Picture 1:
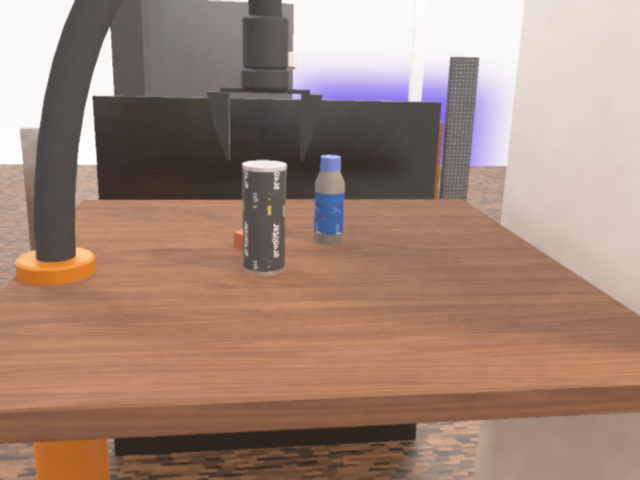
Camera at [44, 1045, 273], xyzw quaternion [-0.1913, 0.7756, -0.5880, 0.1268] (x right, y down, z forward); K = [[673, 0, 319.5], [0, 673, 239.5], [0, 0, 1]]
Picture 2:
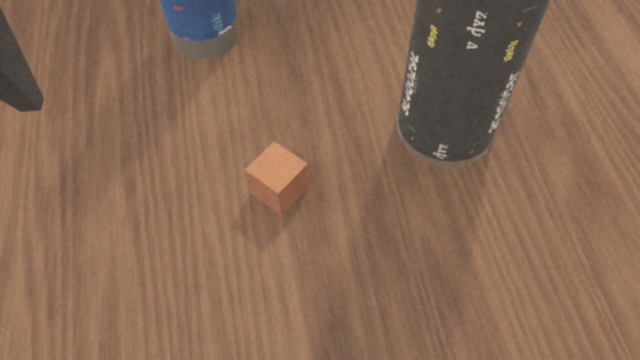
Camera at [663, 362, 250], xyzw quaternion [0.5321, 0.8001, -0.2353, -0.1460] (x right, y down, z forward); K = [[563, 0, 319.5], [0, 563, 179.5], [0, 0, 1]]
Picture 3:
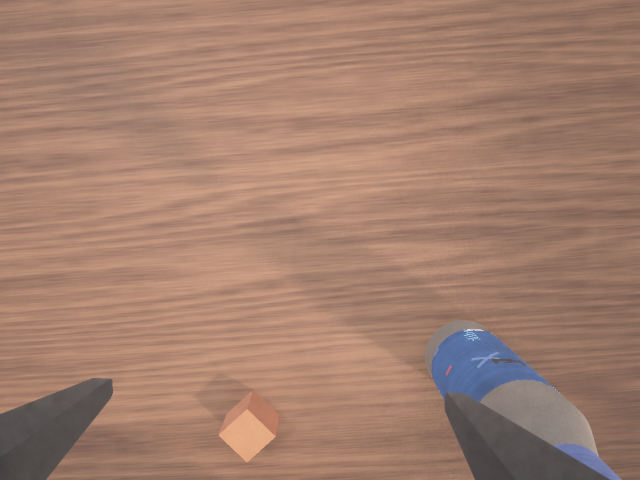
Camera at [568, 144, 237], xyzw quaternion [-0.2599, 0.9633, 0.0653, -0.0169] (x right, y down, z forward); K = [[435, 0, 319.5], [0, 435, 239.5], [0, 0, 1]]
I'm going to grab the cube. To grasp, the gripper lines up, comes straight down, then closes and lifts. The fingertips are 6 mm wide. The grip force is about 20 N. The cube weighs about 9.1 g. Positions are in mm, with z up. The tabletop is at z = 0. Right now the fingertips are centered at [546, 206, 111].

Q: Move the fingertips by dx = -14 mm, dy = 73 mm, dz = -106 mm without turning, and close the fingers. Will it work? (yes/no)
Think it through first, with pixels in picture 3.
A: Open fingertips: [166, 415] and [345, 422]
Their height above the table: 6 mm
Way in: clear.
The fingers overlap it by 16 mm from their tips.
Width at the pads: 29 mm
Once gripped, the pads press on it head-on.
Weight: about 9.1 g
Center of mass: [250, 424], 1 mm horizontally from the middle of where it's gripped
The pads can hold that.
Answer: yes

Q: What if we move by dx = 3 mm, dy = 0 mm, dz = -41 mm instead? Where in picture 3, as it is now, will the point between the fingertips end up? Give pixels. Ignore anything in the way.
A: [282, 340]

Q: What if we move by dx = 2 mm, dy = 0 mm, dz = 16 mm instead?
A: [266, 417]

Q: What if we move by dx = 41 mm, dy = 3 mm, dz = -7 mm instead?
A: [163, 329]

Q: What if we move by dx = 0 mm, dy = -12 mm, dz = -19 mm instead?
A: [301, 338]

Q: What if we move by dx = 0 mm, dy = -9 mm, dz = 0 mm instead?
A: [294, 367]

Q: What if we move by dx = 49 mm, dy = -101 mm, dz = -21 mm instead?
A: [308, 31]

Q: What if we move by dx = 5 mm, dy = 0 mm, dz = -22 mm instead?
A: [273, 356]

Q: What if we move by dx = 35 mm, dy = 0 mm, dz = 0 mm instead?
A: [177, 337]
